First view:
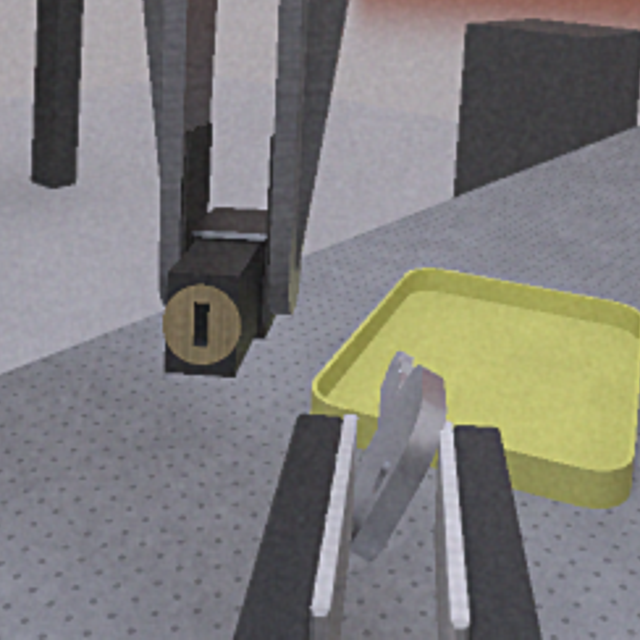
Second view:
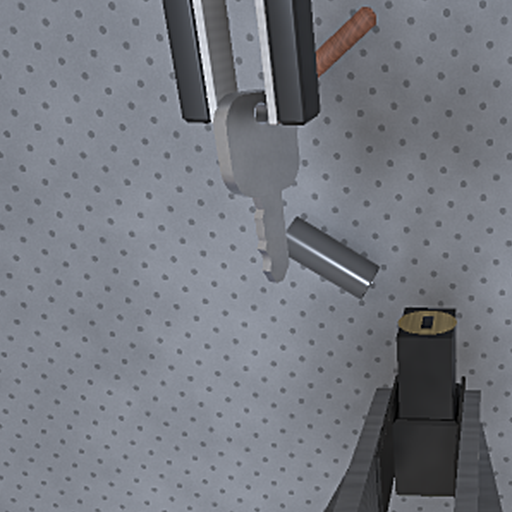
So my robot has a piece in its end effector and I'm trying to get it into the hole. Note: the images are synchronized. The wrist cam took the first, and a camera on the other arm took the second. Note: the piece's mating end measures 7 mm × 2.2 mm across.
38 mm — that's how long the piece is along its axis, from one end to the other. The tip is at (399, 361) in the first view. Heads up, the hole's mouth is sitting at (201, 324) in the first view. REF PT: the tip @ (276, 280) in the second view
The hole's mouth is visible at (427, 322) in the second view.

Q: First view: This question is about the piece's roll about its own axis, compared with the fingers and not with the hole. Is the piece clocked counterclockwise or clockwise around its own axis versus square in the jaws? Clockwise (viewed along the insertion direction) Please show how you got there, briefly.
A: Across its tip, its midline runs from (393, 357) to (405, 365)
Square in the fingers, that would run from (392, 361) to (406, 362)
So it's rolled about 27° clockwise
So: clockwise
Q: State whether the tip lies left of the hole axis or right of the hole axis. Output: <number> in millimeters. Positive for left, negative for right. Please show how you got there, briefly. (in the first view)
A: Tip at (399, 361), hole at (201, 324)
Gap along the axis ≈ 8.6 mm
Pushed straight in, it lands at (400, 340)
Its miss has a component of 192.8 px right
Scale that way ≈ 6.18 px/mm
Offset = 192.8 / 6.18 = 31.2 mm
So: -31.2
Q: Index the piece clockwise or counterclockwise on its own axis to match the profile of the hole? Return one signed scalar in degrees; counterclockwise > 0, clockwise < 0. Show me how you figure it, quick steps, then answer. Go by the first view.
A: Across its tip, its midline runs from (393, 357) to (405, 365)
Matched to the hole, that would run from (392, 361) to (406, 362)
So it's rolled about 27° clockwise
So: 27
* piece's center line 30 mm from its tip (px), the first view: (394, 464)
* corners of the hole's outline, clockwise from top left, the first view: (194, 302), (209, 302), (207, 347), (193, 346)
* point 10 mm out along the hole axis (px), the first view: (185, 348)
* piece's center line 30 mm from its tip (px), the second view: (258, 134)
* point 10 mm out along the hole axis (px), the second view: (426, 279)
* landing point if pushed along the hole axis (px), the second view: (281, 317)
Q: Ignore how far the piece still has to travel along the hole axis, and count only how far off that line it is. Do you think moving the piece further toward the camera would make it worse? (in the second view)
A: No
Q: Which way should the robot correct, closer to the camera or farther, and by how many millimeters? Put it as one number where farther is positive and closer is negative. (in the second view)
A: -6.8 mm
